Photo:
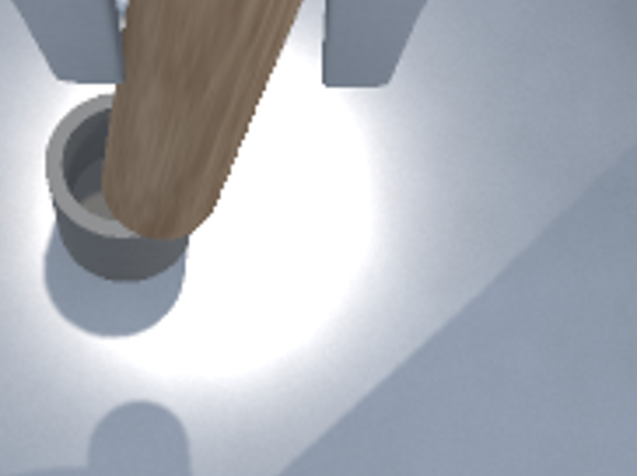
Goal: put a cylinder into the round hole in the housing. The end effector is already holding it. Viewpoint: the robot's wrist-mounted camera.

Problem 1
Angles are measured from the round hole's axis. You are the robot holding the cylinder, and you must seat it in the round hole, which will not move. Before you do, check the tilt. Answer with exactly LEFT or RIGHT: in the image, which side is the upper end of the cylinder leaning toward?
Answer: RIGHT

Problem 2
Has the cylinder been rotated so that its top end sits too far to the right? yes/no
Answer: yes

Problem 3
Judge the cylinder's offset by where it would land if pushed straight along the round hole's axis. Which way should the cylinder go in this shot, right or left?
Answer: It should go left.

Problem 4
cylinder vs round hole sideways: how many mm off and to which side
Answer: 5.3 mm, right

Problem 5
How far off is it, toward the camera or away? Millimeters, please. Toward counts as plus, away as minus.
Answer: +15.9 mm
